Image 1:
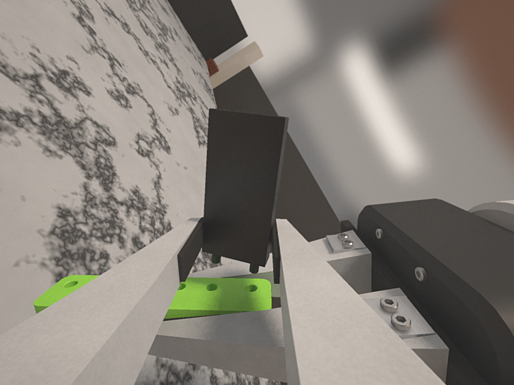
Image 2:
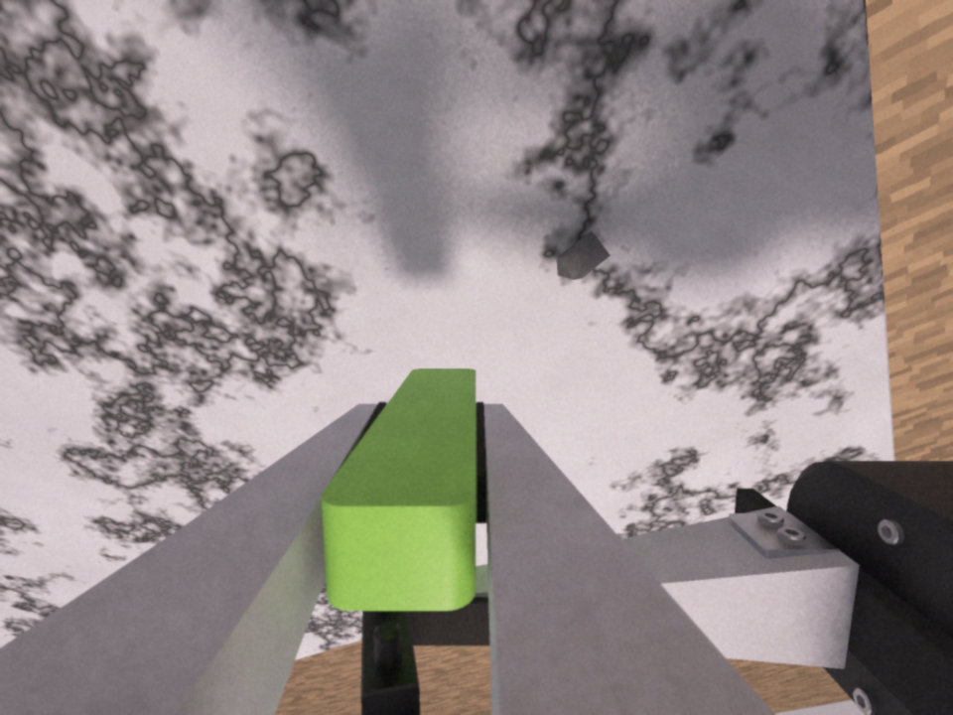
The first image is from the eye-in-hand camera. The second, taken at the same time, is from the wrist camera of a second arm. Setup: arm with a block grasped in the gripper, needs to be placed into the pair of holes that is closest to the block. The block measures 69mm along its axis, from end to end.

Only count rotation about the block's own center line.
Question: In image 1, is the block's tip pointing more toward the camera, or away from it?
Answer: away

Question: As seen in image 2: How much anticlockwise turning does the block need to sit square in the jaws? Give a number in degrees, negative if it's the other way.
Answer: -13

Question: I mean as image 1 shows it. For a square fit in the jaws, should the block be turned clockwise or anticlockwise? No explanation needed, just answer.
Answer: anticlockwise

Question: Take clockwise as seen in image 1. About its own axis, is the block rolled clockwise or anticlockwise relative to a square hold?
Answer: clockwise
